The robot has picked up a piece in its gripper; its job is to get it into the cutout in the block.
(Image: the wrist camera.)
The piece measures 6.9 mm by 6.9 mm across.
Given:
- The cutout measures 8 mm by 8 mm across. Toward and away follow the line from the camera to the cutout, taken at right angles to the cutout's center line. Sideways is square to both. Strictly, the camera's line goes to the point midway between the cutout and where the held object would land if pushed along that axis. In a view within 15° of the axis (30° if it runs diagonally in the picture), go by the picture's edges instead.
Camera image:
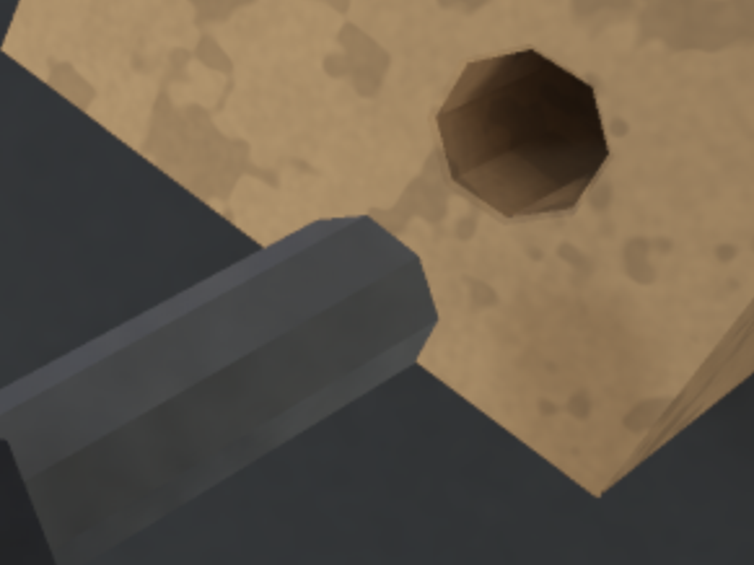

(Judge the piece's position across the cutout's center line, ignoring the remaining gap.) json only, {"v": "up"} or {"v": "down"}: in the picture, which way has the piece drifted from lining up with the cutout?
{"v": "down"}

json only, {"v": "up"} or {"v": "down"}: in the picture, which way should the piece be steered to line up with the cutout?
{"v": "up"}

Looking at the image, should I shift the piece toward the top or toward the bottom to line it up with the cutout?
Shift it toward the top of the image.

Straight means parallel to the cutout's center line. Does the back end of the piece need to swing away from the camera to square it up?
No

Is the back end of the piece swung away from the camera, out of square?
Yes
